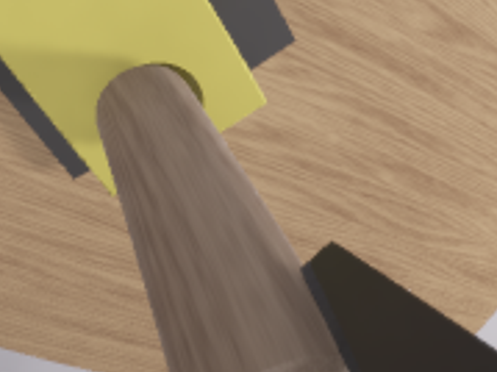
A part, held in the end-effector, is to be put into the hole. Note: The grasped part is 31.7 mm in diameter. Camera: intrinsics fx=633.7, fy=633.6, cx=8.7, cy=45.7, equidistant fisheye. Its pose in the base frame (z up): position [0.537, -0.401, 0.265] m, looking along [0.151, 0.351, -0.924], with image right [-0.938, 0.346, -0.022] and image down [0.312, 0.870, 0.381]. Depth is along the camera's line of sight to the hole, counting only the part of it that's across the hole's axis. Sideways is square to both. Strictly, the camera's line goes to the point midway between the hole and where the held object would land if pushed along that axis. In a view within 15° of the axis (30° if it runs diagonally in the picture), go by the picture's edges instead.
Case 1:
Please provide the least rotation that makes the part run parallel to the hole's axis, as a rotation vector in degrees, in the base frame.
[-2, 3, 0]
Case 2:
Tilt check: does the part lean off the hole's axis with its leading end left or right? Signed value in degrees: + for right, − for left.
-3
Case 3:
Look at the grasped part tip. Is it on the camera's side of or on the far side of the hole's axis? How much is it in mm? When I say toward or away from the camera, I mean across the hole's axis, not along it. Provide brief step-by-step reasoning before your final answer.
Leading end at (143, 108), hole at (154, 109)
Gap along the axis ≈ 4.0 mm
Pushed straight in, it lands at (141, 103)
Its miss has a component of 10.9 px towards the camera
Scale that way ≈ 2.66 px/mm
Offset = 10.9 / 2.66 = 4.1 mm
=> camera's side, 4.1 mm
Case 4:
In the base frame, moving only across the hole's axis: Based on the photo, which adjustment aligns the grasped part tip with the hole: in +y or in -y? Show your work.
Move right ≈ 3.1 mm, along [-1.00, -0.05, 0.00]
Move away from the camera ≈ 4.1 mm, along [-0.05, 1.00, 0.00]
y: 3.1 × -0.05 + 4.1 × 1.0 = 3.9 mm
=> +y
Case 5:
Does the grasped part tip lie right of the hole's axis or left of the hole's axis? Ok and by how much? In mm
left, 3.1 mm
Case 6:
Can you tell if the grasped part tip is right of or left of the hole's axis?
left
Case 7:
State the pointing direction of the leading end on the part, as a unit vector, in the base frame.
[0.05, 0.03, -1.00]
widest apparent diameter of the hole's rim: 103 px
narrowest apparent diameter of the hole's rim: 89 px
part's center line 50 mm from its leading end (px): (183, 194)
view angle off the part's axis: 29°
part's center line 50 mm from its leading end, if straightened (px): (175, 202)
